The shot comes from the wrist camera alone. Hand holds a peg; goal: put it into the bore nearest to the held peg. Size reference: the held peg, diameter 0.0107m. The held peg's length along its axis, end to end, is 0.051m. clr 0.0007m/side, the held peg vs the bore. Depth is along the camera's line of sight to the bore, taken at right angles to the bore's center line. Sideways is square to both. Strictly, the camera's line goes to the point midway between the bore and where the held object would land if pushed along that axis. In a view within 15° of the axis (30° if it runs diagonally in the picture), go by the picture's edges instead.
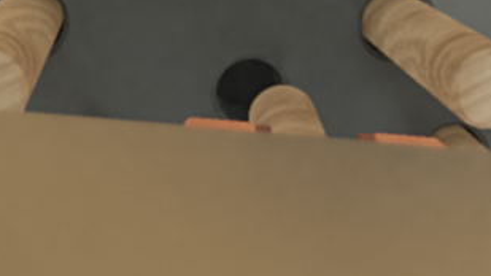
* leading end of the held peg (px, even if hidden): (281, 115)
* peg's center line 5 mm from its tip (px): (284, 125)
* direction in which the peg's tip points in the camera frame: [-0.04, -0.24, 0.97]
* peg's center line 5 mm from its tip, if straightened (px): (287, 125)
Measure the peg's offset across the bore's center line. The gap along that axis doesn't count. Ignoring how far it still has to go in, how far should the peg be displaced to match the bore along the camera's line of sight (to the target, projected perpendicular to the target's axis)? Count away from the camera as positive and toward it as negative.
-2.5 mm
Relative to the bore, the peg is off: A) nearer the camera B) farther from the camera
B
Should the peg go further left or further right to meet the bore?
left
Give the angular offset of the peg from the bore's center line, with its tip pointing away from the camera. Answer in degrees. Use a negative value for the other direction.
2.4
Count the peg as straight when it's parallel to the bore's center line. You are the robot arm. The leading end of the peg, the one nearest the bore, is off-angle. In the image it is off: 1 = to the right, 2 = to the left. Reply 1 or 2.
1
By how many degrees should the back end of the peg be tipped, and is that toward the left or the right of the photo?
3.8°, toward the right.
